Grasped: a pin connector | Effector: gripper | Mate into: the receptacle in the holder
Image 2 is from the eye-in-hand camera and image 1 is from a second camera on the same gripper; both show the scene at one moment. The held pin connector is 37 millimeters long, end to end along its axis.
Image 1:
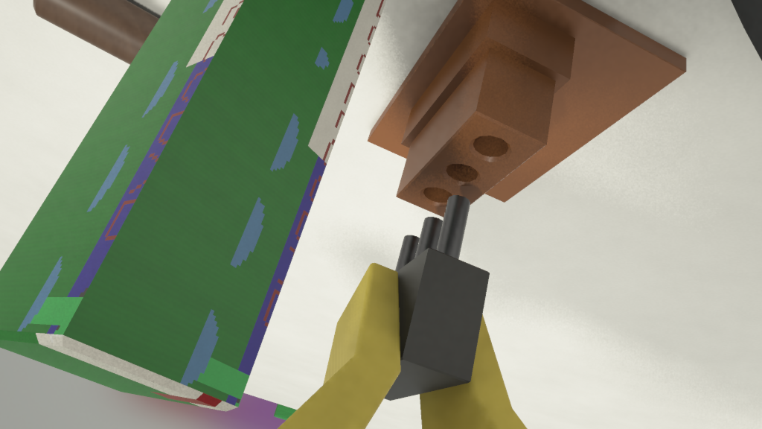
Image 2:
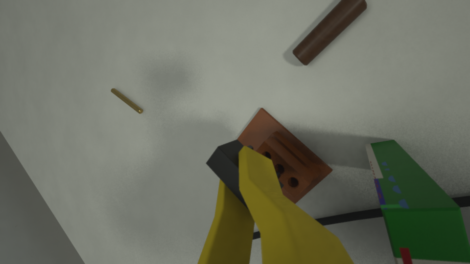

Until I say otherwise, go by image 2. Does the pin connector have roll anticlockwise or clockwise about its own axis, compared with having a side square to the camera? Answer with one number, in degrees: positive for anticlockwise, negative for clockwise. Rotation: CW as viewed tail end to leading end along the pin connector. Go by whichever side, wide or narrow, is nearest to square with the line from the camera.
+11

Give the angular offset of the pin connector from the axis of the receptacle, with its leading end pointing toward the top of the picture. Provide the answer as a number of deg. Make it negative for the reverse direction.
0

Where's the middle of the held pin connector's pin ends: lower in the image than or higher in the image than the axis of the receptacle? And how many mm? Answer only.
higher, 6 mm

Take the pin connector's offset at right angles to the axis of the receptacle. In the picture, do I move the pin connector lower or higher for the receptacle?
Move it lower in the picture.

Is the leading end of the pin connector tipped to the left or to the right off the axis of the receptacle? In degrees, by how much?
0°
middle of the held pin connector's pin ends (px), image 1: (434, 222)
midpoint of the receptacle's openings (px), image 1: (461, 175)
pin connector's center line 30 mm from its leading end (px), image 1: (403, 348)
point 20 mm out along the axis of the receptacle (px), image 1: (443, 256)
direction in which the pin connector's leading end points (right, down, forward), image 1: [0.25, -0.85, 0.46]
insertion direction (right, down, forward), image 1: [0.25, -0.85, 0.46]
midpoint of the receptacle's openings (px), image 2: (278, 169)
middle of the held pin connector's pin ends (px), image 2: (263, 161)
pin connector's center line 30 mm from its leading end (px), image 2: (242, 176)
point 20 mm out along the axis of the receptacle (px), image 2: (268, 179)
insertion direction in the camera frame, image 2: [0.48, -0.14, 0.86]
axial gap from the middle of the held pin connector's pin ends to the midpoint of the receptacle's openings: 7 mm
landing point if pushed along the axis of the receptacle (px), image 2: (267, 158)
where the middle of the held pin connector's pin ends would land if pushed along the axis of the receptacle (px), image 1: (440, 194)

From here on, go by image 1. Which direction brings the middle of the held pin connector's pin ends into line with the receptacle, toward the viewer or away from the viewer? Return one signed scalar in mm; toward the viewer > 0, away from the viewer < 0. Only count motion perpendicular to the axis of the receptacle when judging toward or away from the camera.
+10

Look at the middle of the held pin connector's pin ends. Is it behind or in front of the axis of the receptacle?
behind
